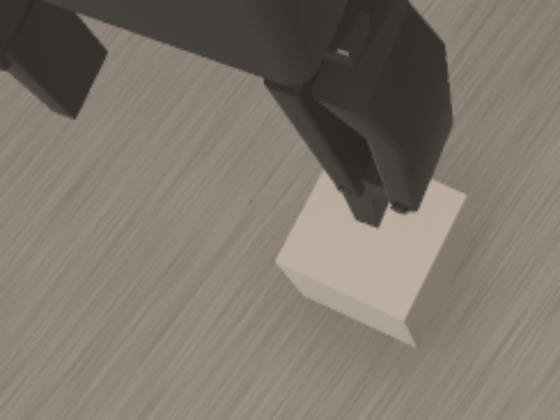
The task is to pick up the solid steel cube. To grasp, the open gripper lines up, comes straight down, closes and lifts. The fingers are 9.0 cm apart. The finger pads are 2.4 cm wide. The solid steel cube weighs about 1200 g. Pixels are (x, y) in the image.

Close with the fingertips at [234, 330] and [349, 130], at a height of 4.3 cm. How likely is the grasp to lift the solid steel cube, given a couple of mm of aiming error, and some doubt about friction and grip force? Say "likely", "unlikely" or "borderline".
borderline
